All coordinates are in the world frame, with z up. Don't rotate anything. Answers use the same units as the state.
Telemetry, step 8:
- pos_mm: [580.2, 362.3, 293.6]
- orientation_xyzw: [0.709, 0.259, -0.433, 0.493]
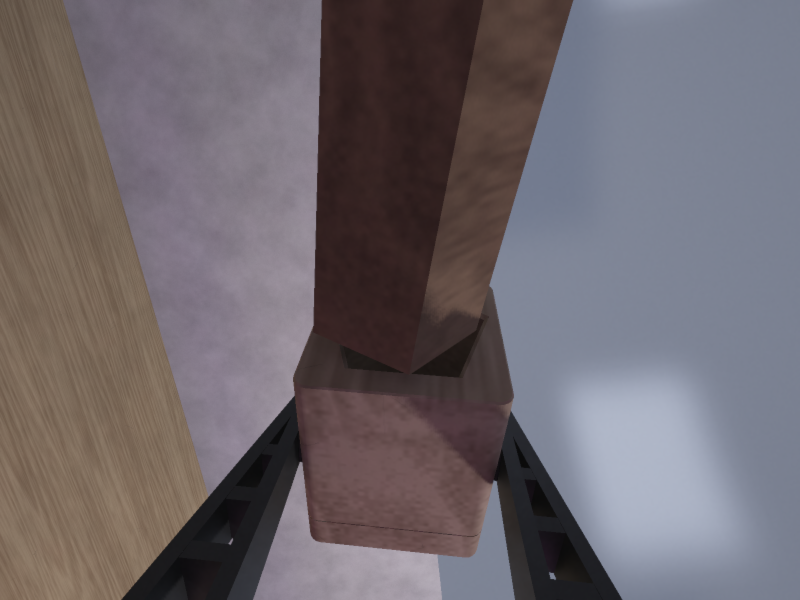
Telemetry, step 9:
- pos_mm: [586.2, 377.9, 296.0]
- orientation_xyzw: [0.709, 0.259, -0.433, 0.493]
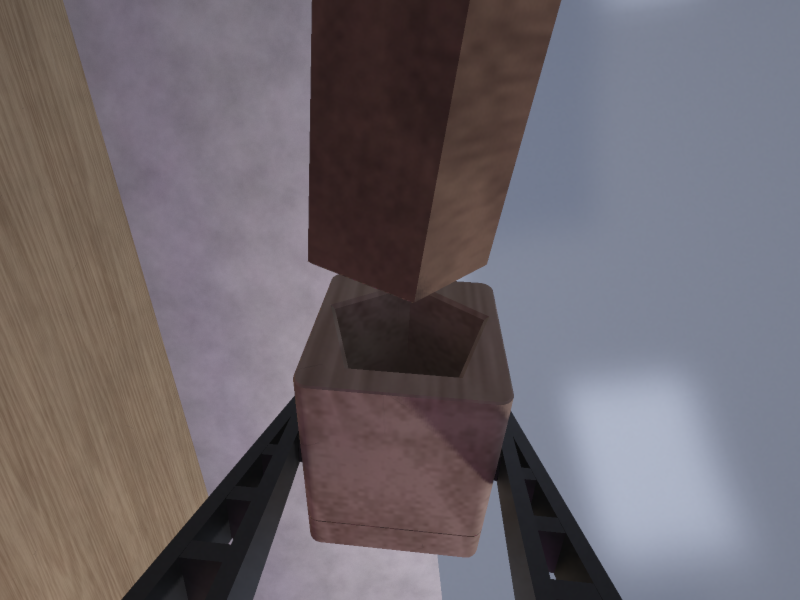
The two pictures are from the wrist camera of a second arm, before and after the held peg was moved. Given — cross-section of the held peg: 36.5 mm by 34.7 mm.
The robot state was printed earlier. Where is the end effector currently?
[586.2, 377.9, 296.0]
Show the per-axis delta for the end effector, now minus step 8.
[6.0, 15.6, 2.4]
